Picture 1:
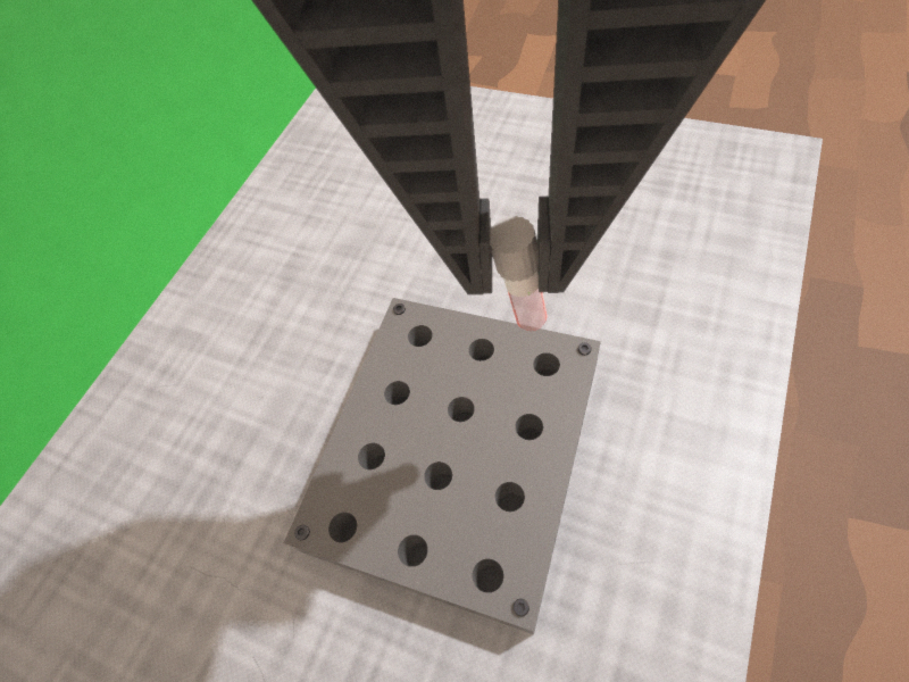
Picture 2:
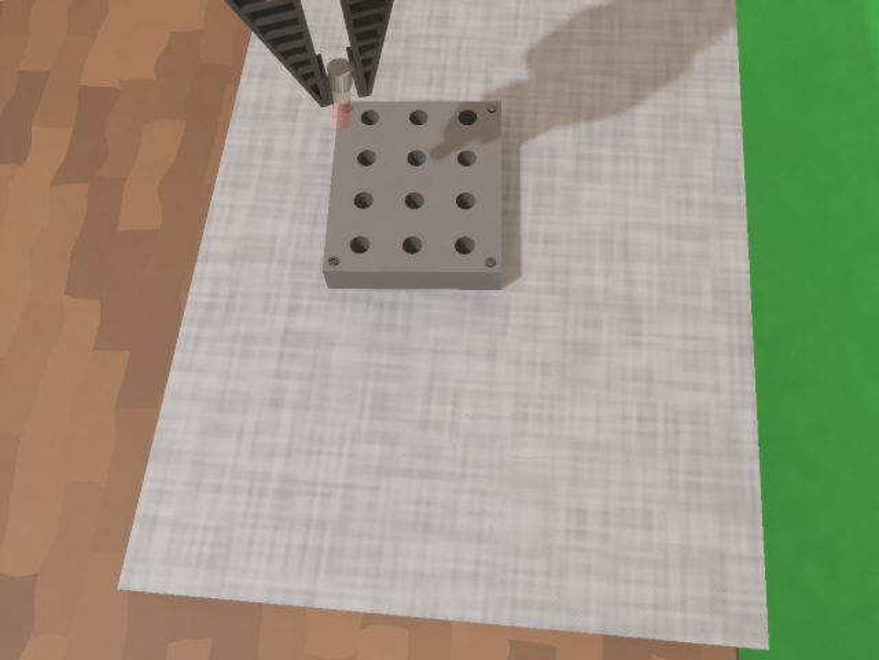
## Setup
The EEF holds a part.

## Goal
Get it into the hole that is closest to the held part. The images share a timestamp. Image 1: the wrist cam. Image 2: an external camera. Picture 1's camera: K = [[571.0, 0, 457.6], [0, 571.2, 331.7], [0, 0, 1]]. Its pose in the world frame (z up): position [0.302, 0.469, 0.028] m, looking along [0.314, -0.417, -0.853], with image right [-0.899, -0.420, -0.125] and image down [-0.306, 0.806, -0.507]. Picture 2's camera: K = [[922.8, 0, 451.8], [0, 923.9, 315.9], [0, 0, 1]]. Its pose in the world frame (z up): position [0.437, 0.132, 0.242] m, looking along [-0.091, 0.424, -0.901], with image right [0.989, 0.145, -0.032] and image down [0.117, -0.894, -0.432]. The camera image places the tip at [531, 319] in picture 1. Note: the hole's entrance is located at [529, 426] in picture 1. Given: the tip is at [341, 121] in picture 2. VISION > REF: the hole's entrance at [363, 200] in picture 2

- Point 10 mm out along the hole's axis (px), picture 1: [528, 416]
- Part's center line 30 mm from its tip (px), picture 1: [515, 252]
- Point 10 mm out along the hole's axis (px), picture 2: [361, 190]
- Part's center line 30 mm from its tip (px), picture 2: [339, 77]
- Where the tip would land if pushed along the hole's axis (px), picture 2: [360, 206]
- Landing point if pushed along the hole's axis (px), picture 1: [534, 418]
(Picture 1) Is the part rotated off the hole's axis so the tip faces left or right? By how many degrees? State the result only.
Right, 6.4°
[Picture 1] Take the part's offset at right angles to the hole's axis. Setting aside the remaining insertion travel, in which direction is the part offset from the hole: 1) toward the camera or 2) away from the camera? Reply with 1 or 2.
2
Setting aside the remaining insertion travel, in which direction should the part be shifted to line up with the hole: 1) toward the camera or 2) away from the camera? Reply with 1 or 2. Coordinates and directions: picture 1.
1
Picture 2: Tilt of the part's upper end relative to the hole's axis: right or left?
Right
